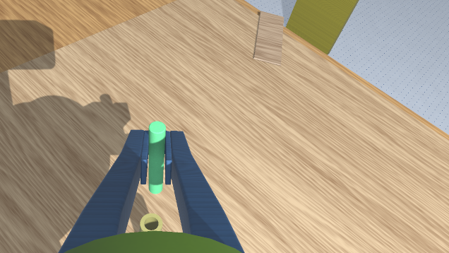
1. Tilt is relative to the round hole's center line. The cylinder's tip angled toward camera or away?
toward
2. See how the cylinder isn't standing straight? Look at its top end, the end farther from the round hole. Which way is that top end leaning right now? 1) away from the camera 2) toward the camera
1
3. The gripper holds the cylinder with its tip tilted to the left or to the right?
The tip is tilted to the right.
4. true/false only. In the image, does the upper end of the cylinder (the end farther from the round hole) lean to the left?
true
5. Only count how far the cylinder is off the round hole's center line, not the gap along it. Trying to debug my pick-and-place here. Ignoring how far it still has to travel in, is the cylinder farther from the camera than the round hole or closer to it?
Farther
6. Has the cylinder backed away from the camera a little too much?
Yes
